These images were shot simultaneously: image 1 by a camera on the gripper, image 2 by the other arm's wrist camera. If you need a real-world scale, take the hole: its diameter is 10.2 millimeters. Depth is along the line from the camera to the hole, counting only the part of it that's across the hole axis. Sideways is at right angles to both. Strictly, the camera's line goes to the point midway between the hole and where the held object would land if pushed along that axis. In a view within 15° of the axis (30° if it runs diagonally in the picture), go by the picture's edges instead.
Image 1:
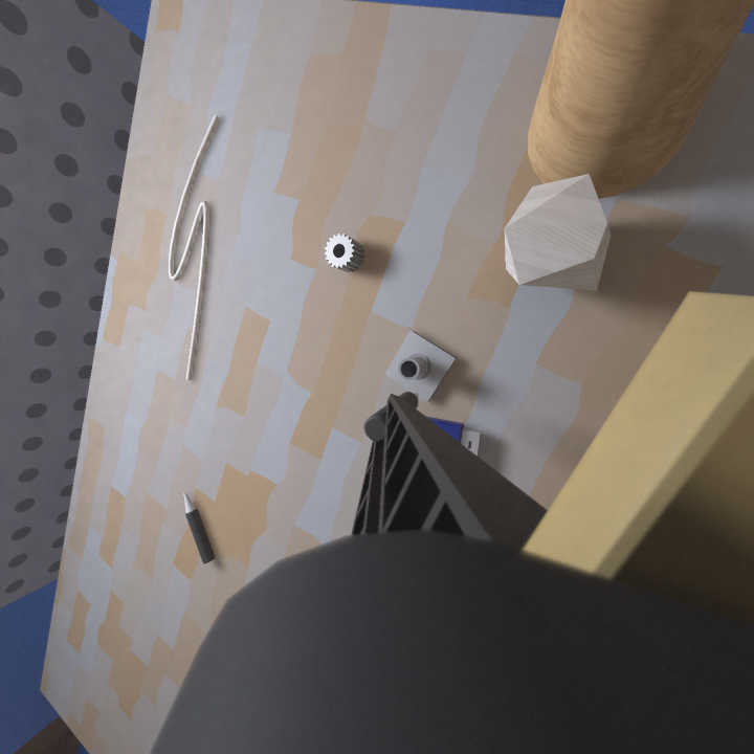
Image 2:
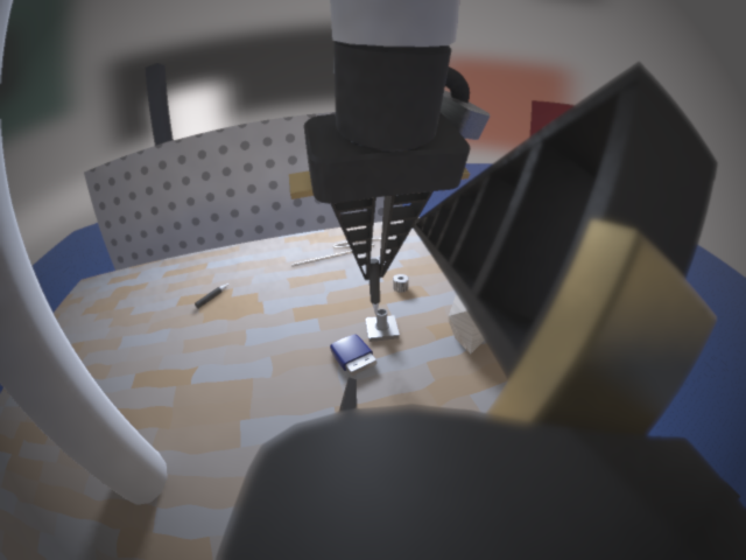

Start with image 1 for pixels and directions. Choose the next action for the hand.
Swing the held dispenser's tail end 4° toward the top of the picture, pivoting on its tip. Shift the held dispenser 15.5 mm toward the top of the picture and 1.8 mm away from the viewer. Then push it straight in.
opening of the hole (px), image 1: [408, 369]
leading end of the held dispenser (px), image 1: [417, 394]
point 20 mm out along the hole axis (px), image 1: [397, 372]
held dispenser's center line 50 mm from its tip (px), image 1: [390, 417]
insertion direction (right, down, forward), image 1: [0.39, -0.10, 0.92]
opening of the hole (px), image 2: [381, 311]
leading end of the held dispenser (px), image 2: [376, 314]
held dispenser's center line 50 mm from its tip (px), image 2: [374, 276]
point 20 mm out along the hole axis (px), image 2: [381, 297]
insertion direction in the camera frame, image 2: [0.03, 0.85, 0.53]
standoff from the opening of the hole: 7.5 mm
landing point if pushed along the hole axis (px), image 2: [376, 320]
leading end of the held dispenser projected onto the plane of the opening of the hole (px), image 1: [420, 392]
